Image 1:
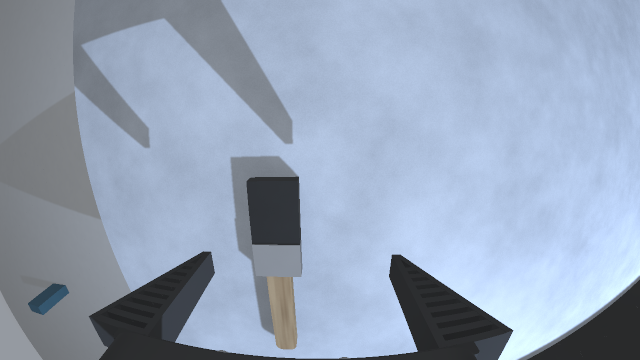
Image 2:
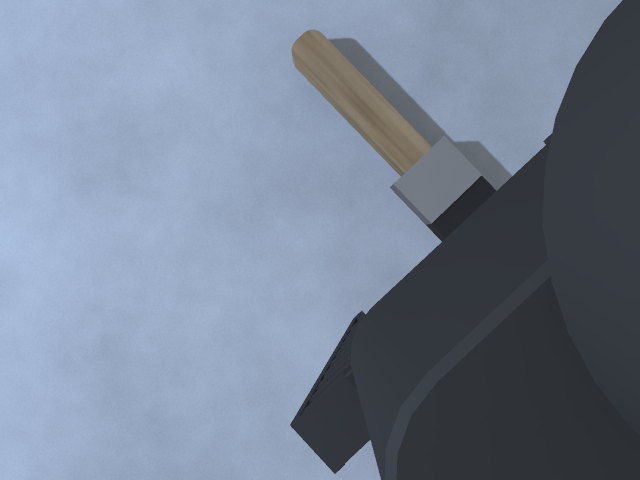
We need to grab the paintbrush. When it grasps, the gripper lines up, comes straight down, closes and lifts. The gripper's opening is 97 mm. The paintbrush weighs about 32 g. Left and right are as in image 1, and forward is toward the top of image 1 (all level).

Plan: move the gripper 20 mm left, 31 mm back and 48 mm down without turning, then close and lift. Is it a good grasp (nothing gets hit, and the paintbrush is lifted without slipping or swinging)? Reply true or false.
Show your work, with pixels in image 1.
Open fingertips: (217, 264) and (344, 269)
Their height above the table: 7 mm
Way in: clear.
The fingers overlap it by 6 mm from their tips.
Width at the pads: 33 mm
Once gripped, the pads press on it head-on.
Weight: about 32 g
Center of mass: (279, 268), 0 mm horizontally from the middle of where it's gripped
The pads can hold that.
Answer: true
